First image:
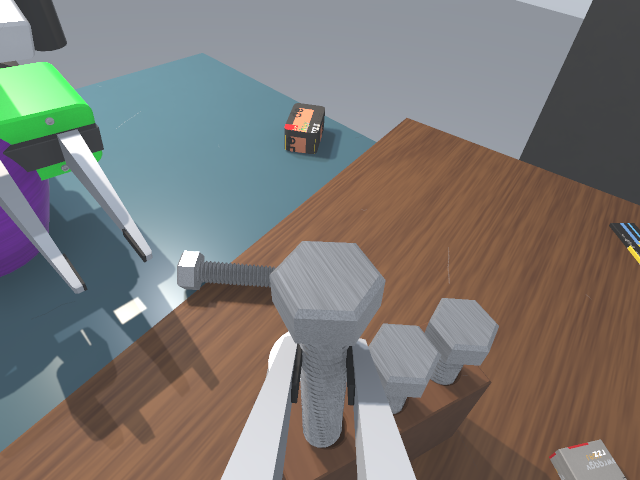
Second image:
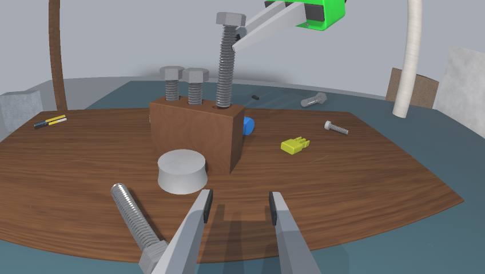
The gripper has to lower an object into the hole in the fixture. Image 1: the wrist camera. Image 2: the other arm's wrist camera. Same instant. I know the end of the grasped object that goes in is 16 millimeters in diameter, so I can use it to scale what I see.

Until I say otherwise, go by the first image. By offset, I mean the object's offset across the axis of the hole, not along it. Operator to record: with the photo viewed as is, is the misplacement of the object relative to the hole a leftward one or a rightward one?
Leftward
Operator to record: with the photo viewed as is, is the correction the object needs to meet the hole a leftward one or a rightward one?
Rightward
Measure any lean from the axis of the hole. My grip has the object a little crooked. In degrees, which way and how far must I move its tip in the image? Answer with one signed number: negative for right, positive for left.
2.6°
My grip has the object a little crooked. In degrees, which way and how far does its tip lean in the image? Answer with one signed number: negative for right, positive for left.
-2.6°
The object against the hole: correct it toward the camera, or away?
away
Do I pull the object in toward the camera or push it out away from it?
Push it out away from the camera, 2.2 mm.
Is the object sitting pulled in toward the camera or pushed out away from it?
Pulled in toward the camera, 2.2 mm.
